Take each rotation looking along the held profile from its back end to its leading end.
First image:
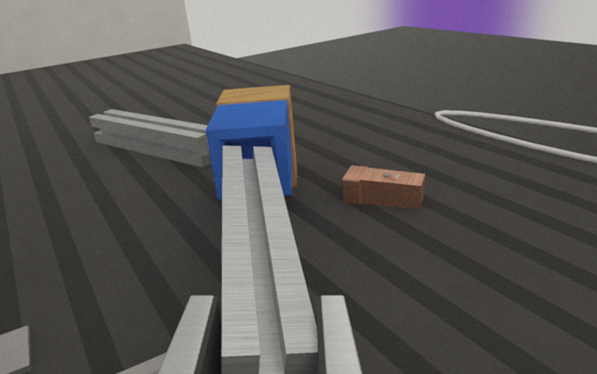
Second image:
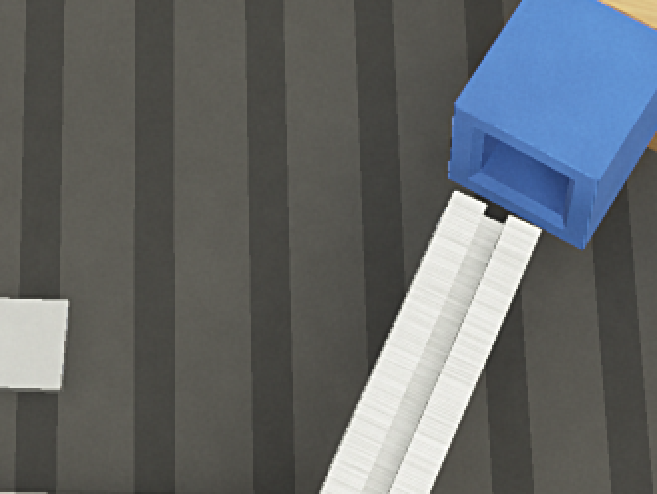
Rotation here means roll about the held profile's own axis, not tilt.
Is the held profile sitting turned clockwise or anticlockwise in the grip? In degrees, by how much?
Clockwise, 5°
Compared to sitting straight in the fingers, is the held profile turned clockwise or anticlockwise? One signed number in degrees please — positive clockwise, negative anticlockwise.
5
